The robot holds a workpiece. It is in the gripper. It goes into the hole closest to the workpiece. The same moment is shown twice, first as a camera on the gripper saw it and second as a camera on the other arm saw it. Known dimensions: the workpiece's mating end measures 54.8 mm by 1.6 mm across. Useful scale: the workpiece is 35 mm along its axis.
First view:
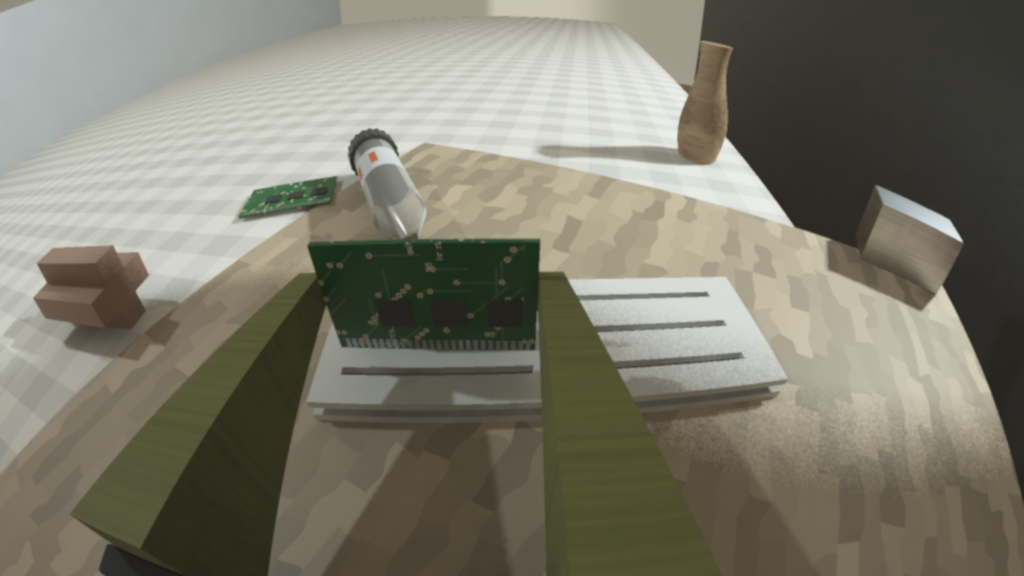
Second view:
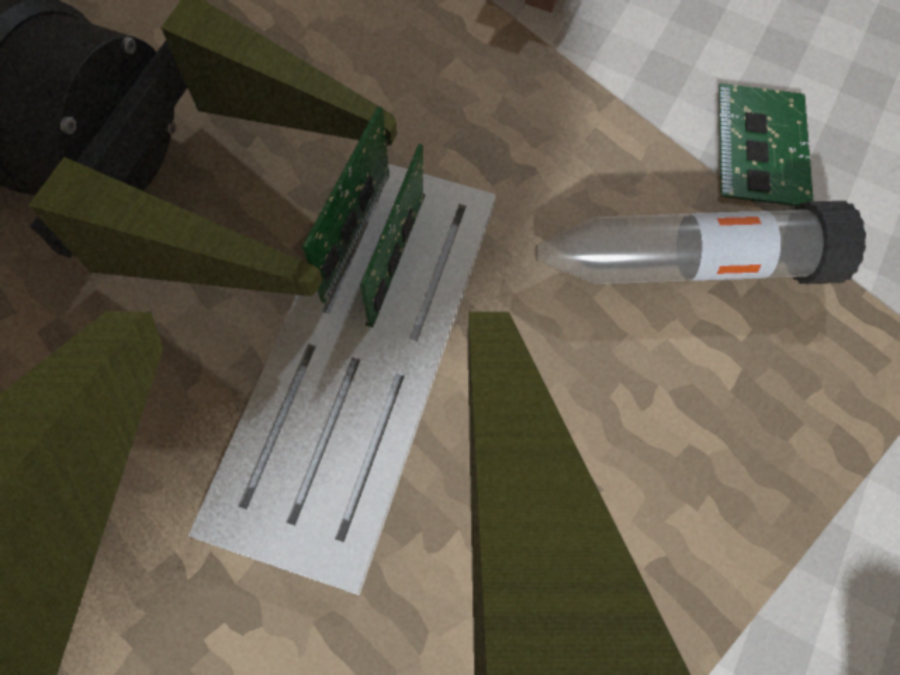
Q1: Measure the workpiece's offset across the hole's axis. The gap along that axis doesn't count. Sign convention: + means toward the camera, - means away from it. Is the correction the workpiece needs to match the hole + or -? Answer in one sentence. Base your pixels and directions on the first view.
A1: The correction is +.
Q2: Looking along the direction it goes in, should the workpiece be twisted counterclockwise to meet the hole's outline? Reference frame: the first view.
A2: Yes.
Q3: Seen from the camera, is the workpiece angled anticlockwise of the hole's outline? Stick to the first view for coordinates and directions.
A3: No
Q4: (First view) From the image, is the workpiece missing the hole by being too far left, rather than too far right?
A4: No
